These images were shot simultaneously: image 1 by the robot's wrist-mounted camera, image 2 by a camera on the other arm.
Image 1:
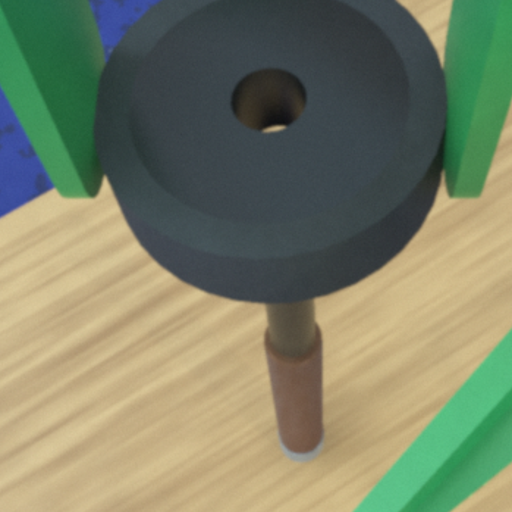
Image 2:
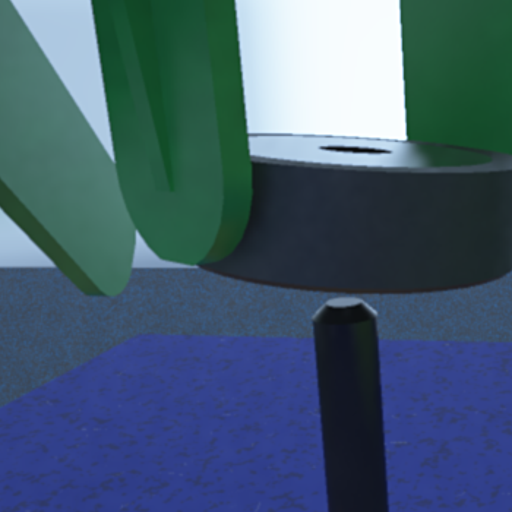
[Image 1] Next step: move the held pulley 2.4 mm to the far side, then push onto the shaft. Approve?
No. That move goes the wrong way. Tilt the held pulley's upper end 3 degrees right and 5 degrees to the near side, pivoting on its bottom. Shift the held pulley 2.4 mm to the near side. Then guide it straight on.
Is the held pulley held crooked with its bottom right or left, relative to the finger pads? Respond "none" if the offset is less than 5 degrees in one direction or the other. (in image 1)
none
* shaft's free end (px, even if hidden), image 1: (280,194)
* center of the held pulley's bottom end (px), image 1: (279,156)
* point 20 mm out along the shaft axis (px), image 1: (274,126)
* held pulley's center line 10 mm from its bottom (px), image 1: (271,114)
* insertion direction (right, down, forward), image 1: [0.00, 0.40, 0.91]
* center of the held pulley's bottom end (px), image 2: (351,252)
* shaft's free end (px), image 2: (343,301)
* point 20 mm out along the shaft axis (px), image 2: (333,154)
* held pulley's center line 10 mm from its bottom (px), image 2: (354,176)
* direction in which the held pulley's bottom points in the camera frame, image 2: [-0.07, 0.96, 0.27]
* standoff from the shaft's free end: 7.2 mm
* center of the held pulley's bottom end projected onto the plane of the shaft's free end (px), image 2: (355,304)
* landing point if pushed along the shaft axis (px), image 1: (280,179)
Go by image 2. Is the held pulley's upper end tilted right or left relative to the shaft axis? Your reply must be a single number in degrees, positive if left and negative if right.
-6
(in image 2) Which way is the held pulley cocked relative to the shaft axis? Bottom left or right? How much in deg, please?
6 degrees left
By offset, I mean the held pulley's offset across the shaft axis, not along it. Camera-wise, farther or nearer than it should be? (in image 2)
Nearer
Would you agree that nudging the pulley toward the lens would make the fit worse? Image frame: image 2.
Yes
